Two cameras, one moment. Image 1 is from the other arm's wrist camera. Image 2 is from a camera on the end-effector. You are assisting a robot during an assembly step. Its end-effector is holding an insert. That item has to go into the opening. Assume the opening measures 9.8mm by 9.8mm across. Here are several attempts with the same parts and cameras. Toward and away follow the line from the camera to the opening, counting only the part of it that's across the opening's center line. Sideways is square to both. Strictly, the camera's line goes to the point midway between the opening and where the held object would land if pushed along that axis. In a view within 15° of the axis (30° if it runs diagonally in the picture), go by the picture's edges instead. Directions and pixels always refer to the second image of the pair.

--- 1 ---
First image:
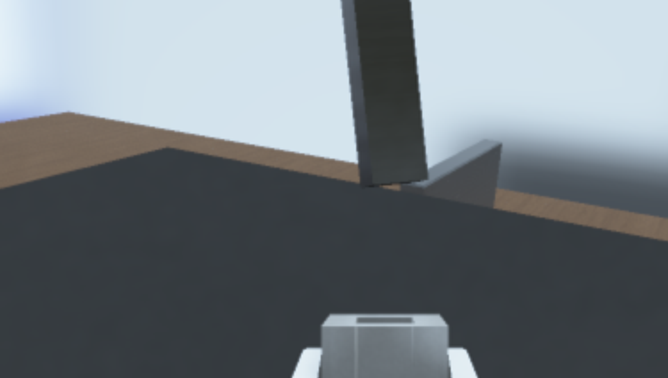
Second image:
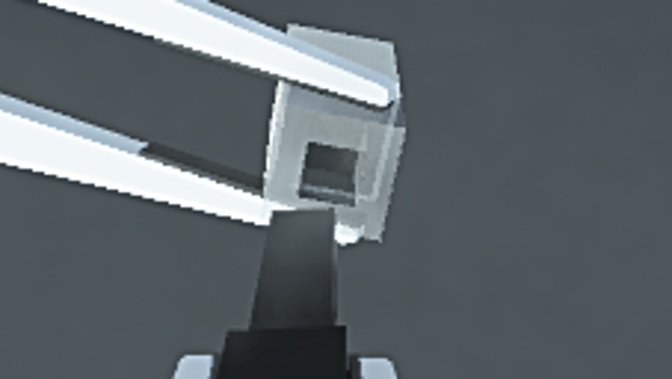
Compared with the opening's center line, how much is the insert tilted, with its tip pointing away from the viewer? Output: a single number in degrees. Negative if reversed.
6

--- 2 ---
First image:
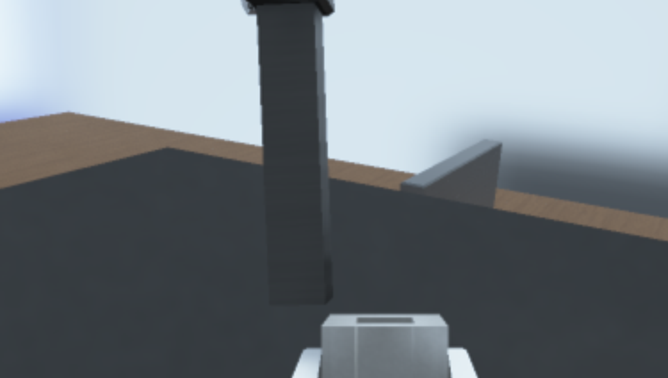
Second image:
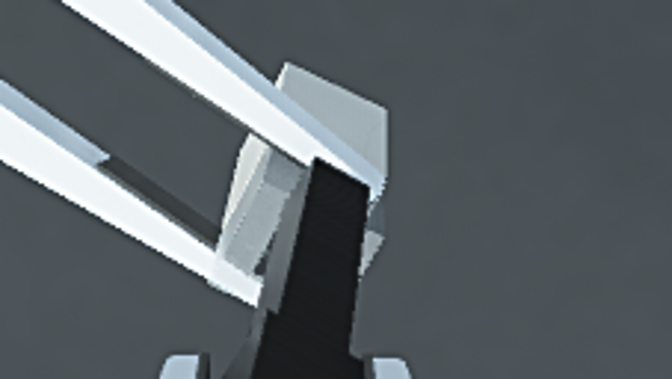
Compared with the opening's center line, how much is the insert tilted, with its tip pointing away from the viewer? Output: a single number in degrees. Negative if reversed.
3

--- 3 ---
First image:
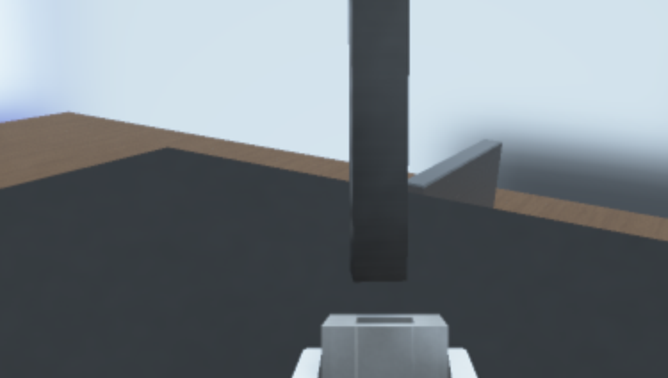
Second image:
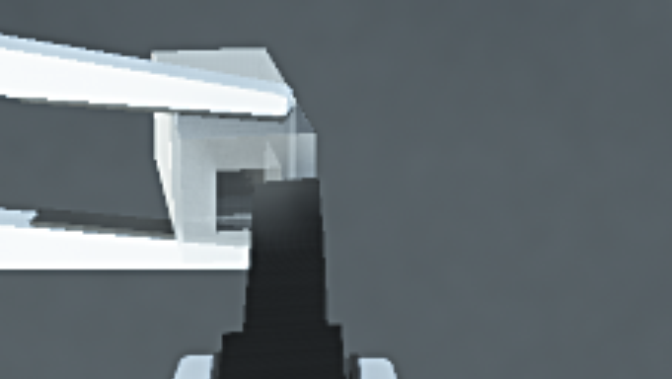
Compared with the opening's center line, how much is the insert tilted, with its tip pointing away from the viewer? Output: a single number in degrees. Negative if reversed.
4

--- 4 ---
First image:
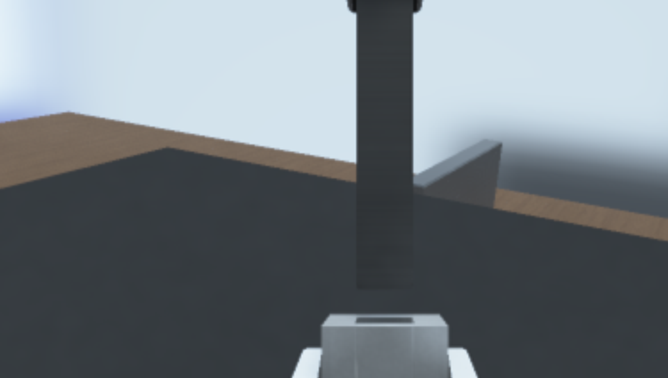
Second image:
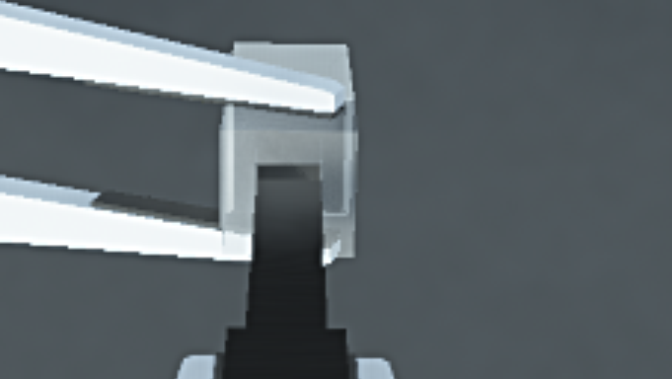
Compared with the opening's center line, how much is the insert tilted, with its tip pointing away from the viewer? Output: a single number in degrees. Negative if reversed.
0

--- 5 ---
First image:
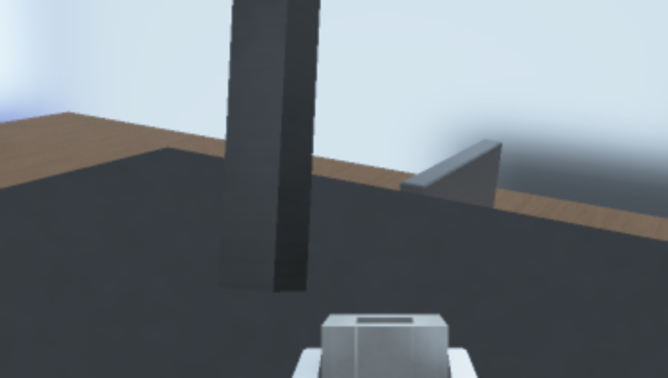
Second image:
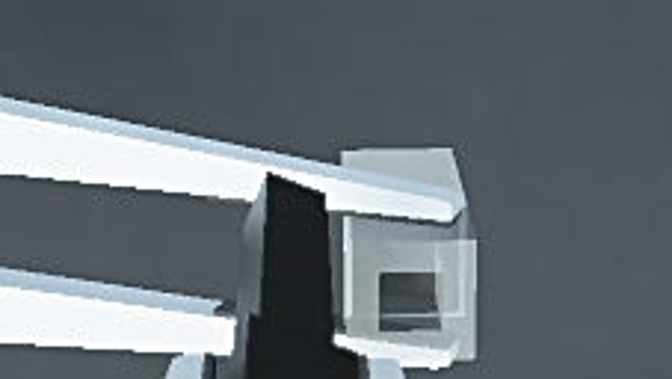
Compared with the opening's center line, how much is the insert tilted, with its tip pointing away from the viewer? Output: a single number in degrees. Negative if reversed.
-3

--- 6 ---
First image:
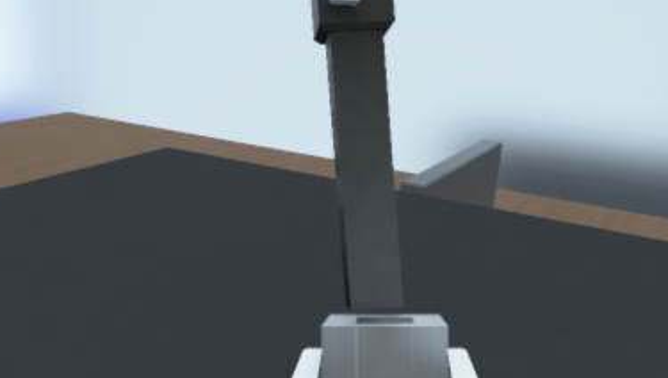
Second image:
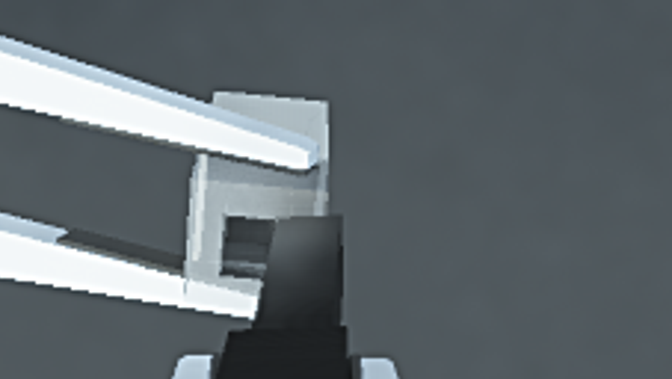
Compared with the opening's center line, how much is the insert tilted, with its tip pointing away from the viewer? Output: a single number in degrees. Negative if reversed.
4
